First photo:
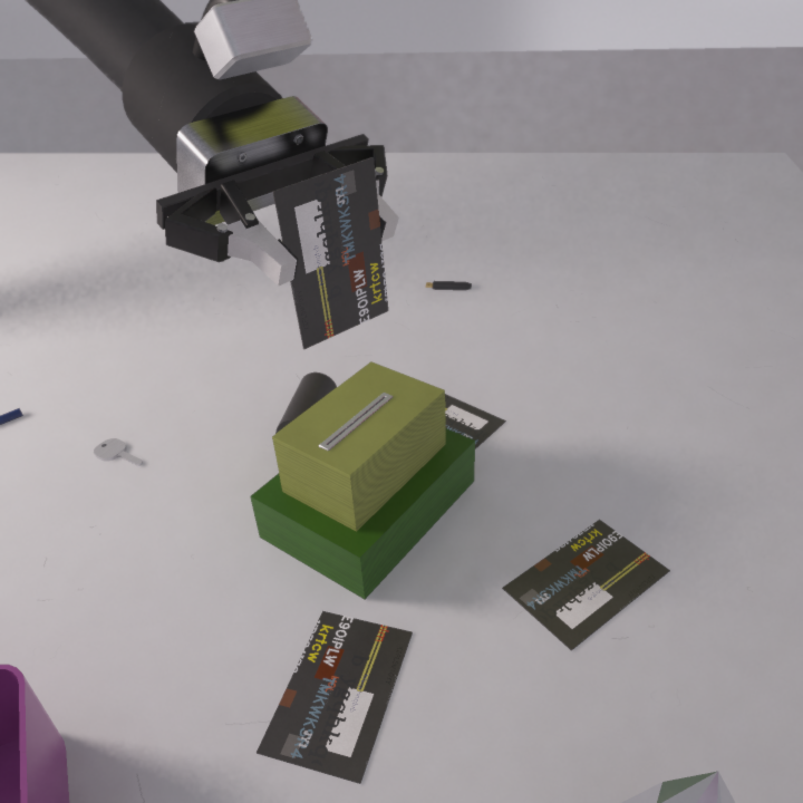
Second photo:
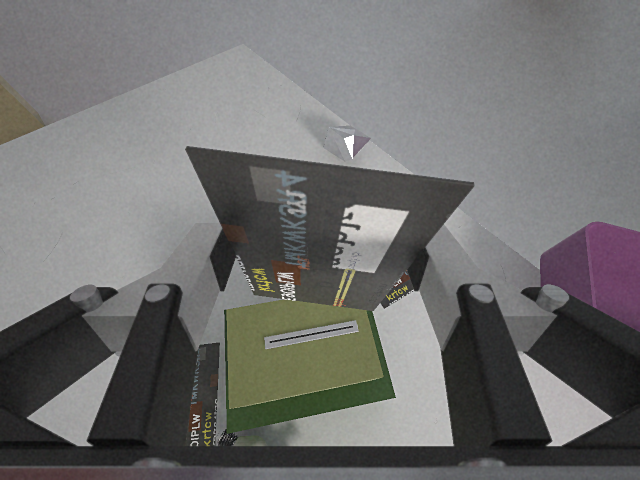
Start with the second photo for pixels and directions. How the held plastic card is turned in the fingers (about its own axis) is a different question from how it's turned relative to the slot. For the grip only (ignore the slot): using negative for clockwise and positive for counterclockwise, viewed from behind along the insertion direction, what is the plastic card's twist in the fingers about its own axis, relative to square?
-7°
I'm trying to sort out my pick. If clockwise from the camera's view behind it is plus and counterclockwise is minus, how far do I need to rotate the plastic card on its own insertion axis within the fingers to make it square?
-7°
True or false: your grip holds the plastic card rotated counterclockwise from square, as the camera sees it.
False
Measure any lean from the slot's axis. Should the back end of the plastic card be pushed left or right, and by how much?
Left, 3°
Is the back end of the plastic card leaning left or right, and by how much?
Right, 3°
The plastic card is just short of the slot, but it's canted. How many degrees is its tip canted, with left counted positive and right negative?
+3°
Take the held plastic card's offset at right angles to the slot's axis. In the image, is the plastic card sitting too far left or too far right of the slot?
Right
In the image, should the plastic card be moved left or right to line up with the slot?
Left
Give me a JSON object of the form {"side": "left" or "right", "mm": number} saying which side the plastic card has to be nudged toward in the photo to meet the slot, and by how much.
{"side": "left", "mm": 2.4}
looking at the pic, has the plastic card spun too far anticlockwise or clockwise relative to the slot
clockwise
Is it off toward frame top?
Yes
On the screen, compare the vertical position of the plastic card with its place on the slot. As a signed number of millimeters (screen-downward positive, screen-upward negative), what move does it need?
+2.4 mm
